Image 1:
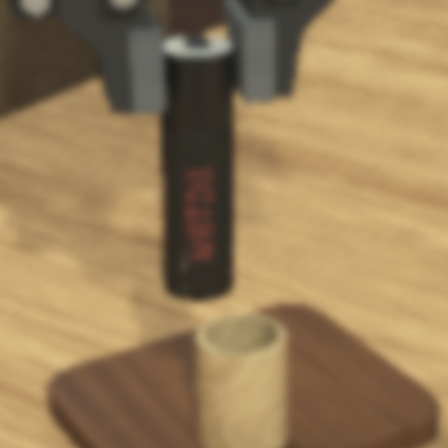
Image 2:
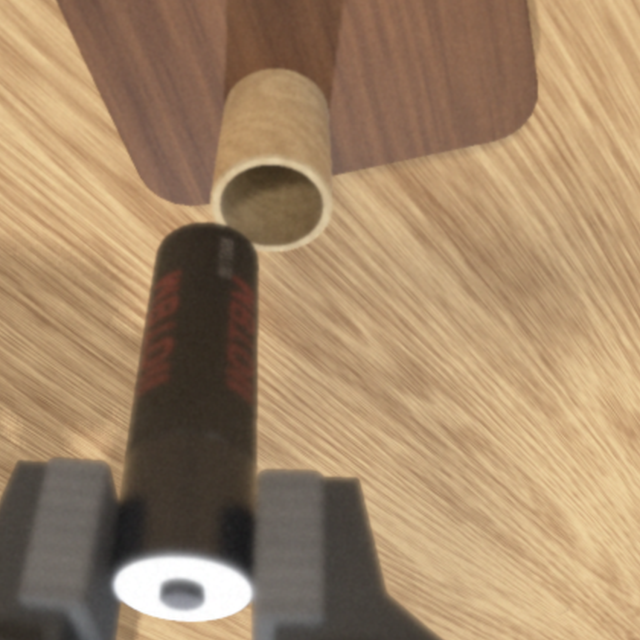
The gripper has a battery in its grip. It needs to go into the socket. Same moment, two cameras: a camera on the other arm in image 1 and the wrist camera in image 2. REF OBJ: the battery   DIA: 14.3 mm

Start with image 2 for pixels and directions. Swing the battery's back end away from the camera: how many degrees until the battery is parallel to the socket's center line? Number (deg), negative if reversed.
2
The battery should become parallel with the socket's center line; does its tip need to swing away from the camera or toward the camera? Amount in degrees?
Toward, 2°
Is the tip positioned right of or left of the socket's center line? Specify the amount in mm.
Left, 8.5 mm
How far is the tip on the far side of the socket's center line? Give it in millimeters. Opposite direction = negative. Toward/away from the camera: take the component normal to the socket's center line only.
1.1
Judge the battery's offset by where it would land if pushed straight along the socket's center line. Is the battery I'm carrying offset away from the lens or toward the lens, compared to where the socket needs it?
It's offset away from the lens.
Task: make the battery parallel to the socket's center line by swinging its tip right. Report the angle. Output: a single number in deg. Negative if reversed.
2
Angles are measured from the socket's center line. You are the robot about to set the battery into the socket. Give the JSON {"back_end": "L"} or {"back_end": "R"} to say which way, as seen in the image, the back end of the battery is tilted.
{"back_end": "R"}
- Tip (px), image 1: (198, 287)
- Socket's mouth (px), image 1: (240, 333)
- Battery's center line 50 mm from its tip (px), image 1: (196, 45)
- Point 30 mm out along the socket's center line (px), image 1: (238, 202)
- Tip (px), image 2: (207, 261)
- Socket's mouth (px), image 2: (271, 206)
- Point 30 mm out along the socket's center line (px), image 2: (264, 357)
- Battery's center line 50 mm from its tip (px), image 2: (182, 592)
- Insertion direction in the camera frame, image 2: [0.01, -0.68, 0.73]
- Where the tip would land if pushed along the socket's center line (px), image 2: (214, 207)
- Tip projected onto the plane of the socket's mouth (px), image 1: (200, 339)
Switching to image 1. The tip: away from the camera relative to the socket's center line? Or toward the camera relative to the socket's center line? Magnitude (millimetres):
Toward, 2.1 mm
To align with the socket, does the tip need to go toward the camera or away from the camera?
Away
